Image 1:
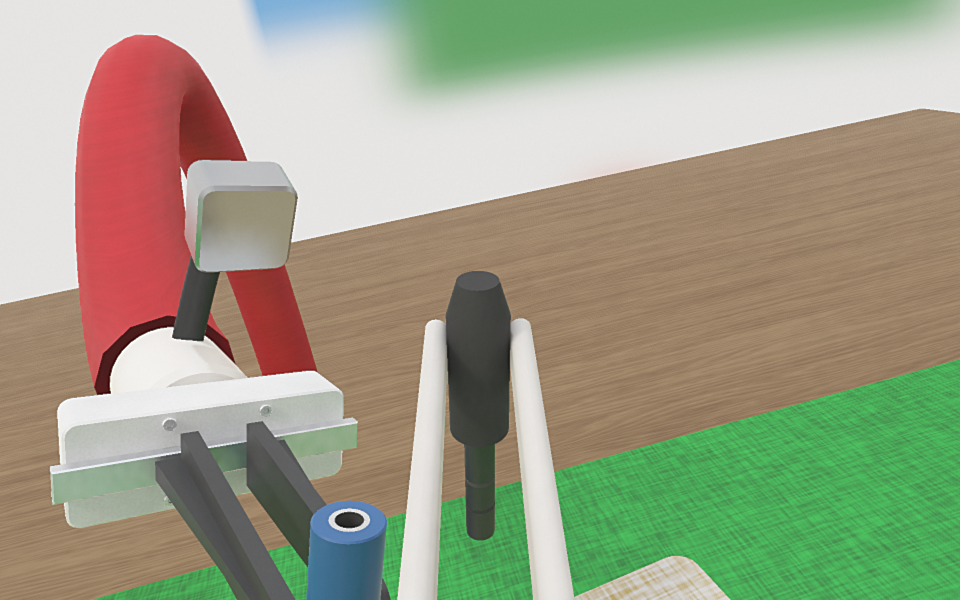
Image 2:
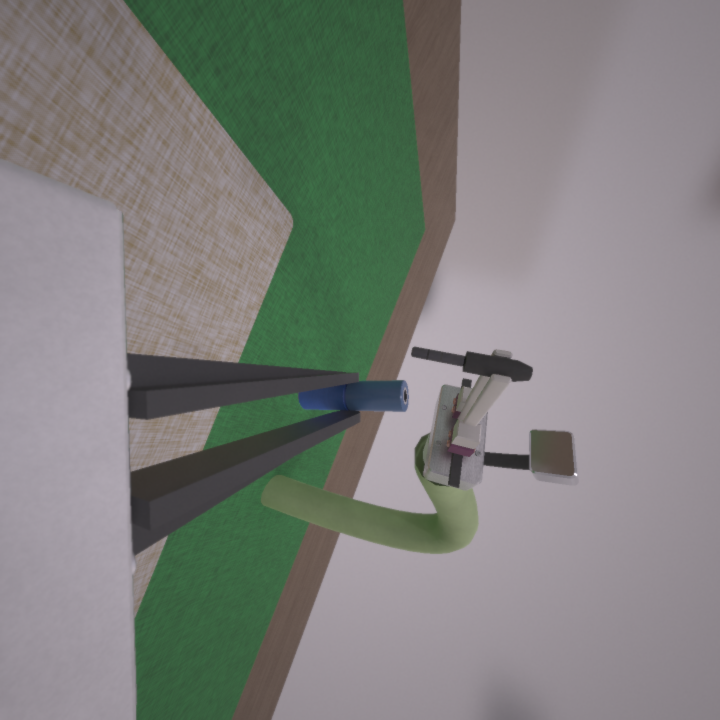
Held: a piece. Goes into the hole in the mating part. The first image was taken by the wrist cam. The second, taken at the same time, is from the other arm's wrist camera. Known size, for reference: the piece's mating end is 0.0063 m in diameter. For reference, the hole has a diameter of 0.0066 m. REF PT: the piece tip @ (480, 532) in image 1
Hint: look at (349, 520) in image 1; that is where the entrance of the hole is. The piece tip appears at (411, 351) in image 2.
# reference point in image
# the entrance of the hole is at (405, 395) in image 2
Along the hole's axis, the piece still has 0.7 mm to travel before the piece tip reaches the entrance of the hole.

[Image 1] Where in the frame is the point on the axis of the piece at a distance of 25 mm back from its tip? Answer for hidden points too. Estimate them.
(479, 446)
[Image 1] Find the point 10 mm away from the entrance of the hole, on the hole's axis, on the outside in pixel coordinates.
(352, 479)
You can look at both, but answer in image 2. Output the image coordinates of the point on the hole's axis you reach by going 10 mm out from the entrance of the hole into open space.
(424, 396)
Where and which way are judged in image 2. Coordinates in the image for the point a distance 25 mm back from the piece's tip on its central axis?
(455, 359)
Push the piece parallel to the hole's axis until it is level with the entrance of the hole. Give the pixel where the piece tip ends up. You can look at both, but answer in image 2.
(410, 351)
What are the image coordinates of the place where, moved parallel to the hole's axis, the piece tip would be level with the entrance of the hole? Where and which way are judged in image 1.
(480, 535)
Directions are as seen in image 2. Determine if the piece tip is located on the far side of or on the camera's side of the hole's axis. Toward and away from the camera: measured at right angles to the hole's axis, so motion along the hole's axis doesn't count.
far side
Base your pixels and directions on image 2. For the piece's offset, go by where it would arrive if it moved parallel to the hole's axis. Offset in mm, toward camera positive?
-16.2 mm
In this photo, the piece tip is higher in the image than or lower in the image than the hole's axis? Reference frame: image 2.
higher
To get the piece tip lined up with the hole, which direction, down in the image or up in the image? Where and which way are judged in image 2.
down
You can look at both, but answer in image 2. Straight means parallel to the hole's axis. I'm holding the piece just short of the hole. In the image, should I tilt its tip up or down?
Down
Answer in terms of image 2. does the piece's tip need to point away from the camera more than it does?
yes
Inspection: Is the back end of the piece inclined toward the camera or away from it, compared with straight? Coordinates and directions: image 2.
The back end is inclined 9° away from the camera.
